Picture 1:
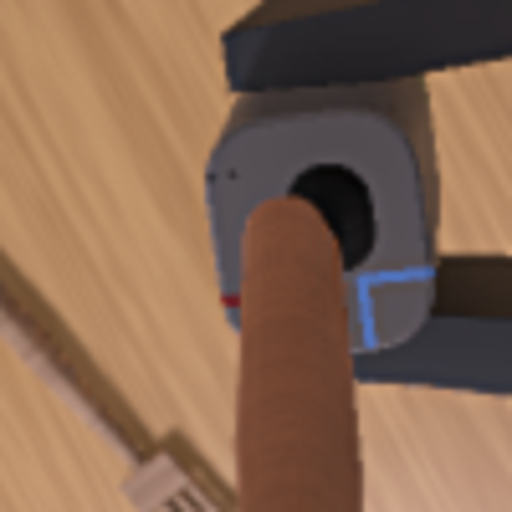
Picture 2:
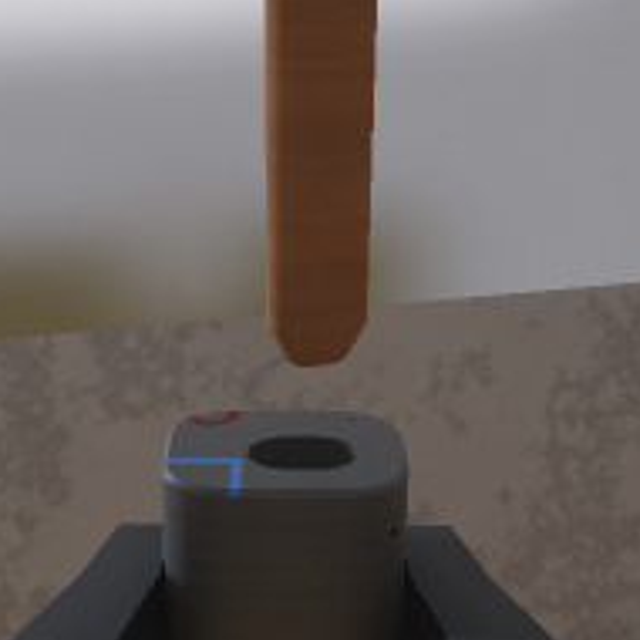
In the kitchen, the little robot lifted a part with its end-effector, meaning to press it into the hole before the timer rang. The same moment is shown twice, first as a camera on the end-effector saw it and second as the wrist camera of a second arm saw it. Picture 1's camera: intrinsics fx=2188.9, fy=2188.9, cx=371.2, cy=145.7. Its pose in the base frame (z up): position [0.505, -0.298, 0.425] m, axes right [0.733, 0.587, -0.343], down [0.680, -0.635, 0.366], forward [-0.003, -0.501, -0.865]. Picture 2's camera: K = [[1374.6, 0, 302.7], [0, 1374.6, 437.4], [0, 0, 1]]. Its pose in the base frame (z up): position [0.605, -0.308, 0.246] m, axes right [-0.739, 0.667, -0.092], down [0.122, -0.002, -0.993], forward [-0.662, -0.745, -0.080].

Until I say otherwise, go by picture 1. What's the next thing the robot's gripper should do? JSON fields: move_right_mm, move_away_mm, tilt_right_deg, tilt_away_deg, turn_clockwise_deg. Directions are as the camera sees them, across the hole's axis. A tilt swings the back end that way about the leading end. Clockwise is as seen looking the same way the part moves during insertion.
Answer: {"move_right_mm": 3.3, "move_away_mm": 0.2, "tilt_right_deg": -5, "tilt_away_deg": 2, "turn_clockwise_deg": 23}
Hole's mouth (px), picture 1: (331, 218)
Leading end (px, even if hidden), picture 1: (293, 236)
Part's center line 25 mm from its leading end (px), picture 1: (295, 316)
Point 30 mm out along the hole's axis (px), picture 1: (308, 311)
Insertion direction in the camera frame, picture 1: [0.05, -0.25, 0.97]
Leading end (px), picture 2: (316, 356)
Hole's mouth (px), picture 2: (302, 452)
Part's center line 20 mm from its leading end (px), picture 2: (318, 176)
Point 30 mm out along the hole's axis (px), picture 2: (305, 177)
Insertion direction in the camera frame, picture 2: [-0.01, 0.92, 0.39]
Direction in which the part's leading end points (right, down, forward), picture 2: [-0.01, 0.88, 0.47]
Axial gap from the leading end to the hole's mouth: 10 mm
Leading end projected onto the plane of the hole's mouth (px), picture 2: (314, 442)
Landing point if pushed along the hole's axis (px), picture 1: (301, 208)
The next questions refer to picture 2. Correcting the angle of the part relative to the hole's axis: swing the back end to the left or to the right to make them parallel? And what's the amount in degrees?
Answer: 0.0°
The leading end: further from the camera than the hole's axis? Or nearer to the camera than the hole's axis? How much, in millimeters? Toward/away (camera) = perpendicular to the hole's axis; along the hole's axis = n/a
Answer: 3 mm further
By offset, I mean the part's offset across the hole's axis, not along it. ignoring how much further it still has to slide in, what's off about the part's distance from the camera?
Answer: it's too far
